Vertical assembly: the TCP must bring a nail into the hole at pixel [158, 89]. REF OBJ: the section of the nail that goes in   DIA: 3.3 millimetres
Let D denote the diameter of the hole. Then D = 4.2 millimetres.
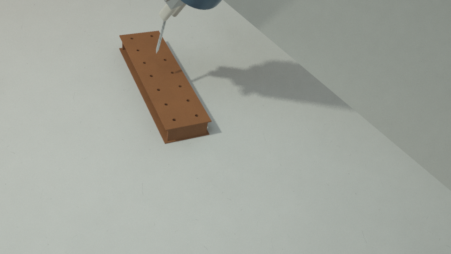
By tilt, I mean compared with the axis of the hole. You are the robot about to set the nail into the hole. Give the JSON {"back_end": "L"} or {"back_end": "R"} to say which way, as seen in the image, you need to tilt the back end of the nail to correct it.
{"back_end": "L"}
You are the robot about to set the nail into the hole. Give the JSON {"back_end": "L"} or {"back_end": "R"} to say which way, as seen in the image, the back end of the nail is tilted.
{"back_end": "R"}
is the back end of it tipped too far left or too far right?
right
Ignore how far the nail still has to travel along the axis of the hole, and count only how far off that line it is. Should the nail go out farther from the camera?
No
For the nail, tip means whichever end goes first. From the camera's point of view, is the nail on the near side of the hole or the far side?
The far side.
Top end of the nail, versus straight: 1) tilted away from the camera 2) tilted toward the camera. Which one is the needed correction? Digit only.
2
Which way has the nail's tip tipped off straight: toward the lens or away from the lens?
Toward the lens, by 19°.
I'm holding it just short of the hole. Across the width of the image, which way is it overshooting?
To the left.
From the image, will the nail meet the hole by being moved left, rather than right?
No
